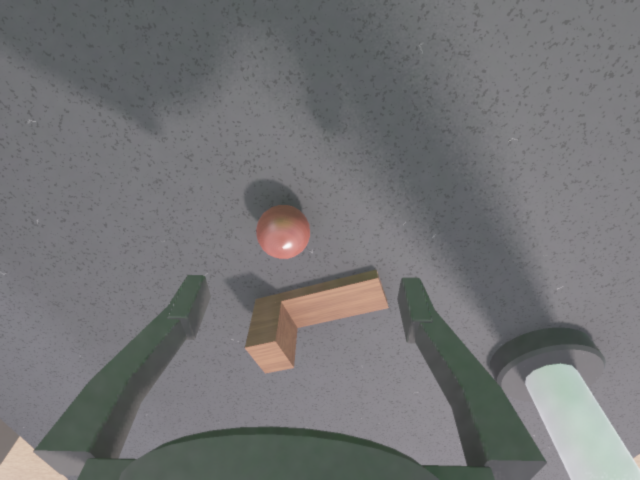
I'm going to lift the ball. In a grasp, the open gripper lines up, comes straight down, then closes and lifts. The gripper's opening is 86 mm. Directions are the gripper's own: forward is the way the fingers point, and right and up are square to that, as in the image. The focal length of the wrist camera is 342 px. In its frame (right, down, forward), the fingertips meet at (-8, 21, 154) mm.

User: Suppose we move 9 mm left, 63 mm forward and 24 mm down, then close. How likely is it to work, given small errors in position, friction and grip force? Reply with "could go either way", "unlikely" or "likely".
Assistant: could go either way

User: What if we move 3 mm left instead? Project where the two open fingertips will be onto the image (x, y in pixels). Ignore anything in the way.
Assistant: (201, 286) and (391, 288)

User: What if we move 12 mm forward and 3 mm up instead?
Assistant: (214, 263) and (395, 265)
